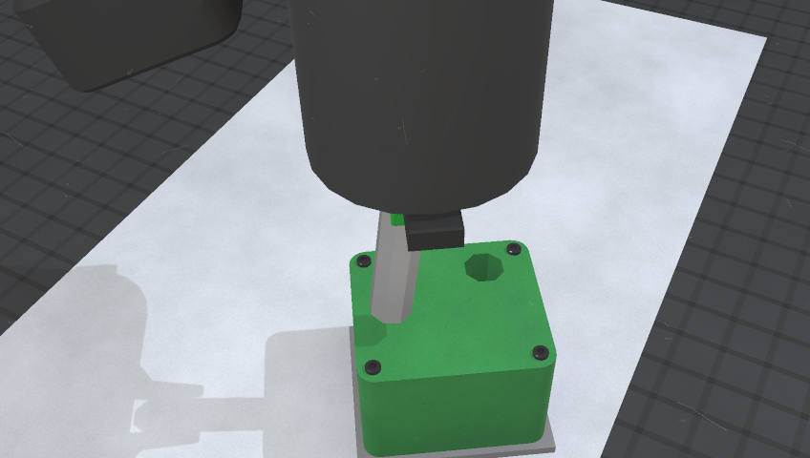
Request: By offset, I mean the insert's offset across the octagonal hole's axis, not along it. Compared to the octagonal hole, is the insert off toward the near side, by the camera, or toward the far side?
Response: Toward the near side, 30.4 mm.

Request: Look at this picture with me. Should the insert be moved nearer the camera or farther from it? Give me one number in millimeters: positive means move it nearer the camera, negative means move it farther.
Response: -30.4 mm

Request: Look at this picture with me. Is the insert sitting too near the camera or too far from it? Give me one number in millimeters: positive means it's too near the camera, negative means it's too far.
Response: +30.4 mm

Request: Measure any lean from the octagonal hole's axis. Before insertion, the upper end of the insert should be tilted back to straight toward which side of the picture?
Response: Left

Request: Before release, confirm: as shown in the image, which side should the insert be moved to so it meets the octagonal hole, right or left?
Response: Right

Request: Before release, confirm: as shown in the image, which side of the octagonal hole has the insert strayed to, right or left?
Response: Left
